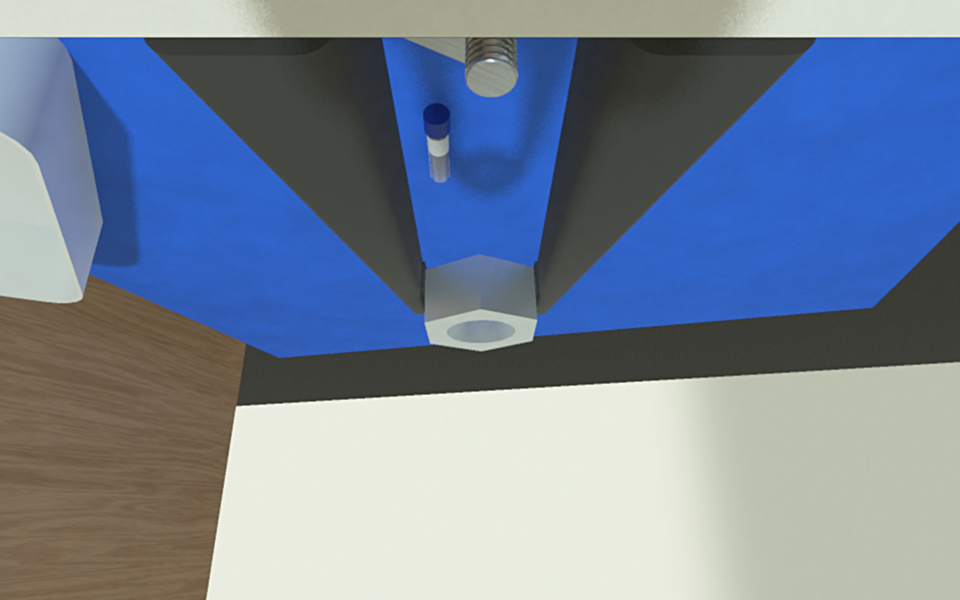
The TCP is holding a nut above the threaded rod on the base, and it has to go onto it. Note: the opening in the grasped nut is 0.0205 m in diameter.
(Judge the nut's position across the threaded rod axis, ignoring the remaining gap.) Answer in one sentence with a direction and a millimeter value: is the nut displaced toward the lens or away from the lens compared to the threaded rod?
It is displaced 3.5 mm toward the lens.
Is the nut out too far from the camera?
No
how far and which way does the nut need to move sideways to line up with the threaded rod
4.2 mm right
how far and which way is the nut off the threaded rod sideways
4.2 mm left
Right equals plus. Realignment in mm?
4.2 mm
